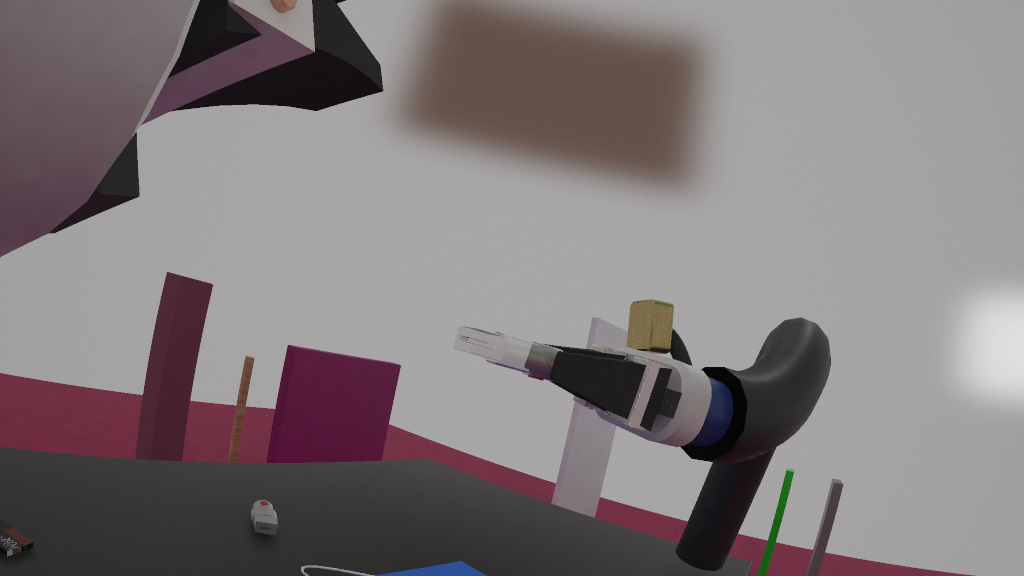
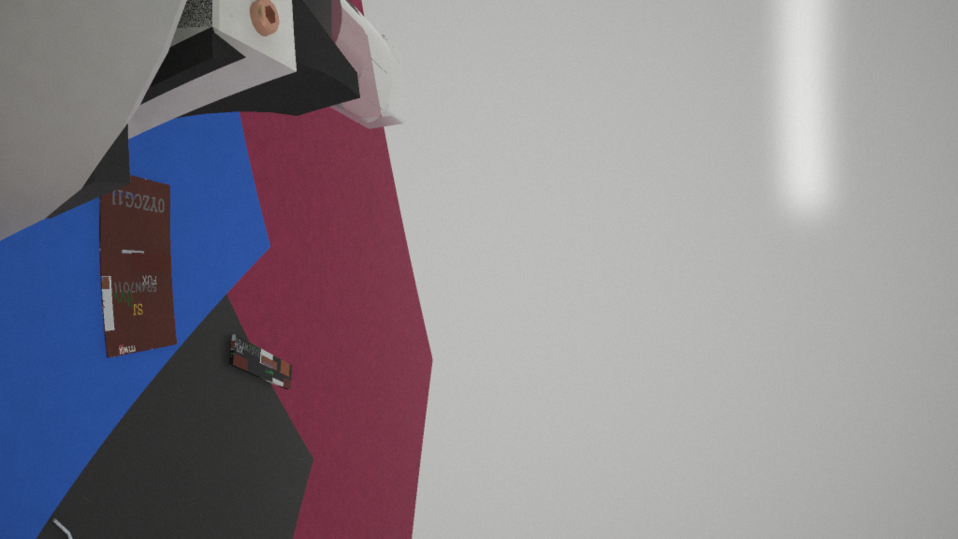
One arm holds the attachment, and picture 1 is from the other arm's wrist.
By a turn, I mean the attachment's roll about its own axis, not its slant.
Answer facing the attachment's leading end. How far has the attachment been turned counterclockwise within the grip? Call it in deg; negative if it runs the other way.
4.5
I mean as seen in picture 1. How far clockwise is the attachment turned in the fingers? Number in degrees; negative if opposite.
-4.5
